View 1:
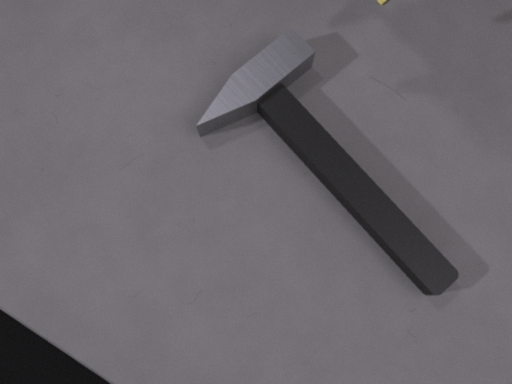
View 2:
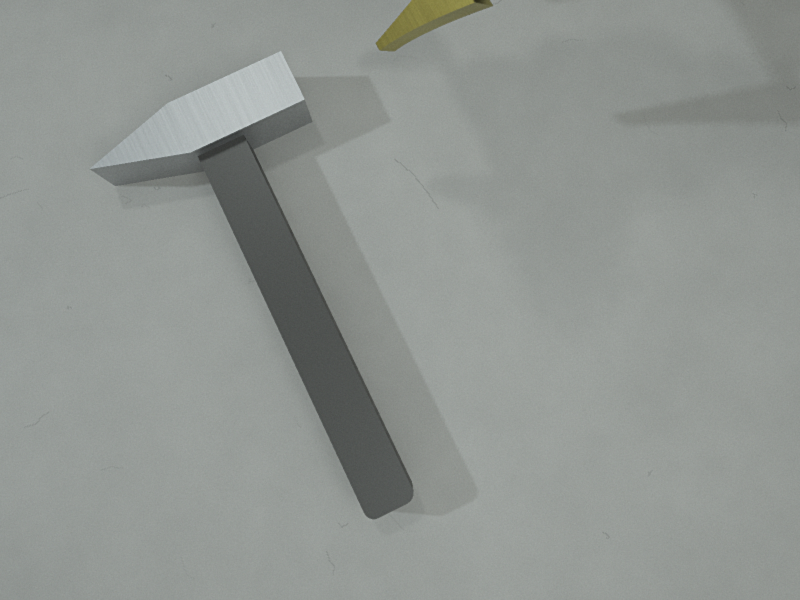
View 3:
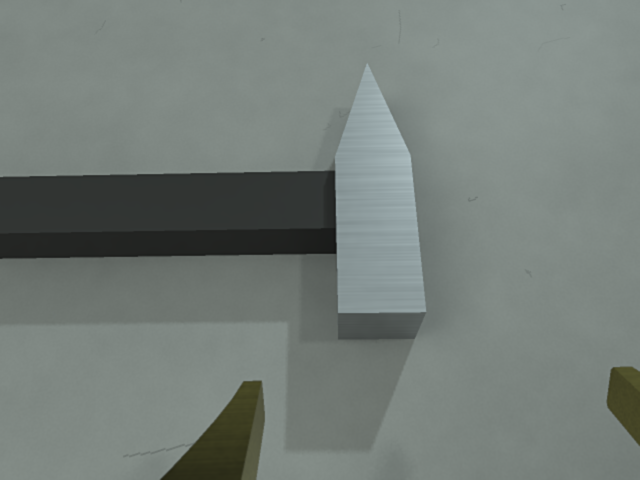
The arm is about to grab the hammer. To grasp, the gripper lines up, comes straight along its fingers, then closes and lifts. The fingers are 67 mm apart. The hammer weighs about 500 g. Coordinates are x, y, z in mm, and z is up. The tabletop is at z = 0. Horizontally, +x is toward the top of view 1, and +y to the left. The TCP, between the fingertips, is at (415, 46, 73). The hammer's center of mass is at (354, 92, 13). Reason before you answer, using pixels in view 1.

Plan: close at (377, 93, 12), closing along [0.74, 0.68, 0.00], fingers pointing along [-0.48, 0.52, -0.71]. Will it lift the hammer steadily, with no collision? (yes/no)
Open fingertips: (239, 33) and (299, 93)
Their height above the table: 12 mm
Way in: clear.
The fingers overlap it by 25 mm from their tips.
Width at the pads: 27 mm
Once gripped, the pads press on it head-on.
Weight: about 500 g
Center of mass: (270, 91)
The pads can hold that.
Answer: yes
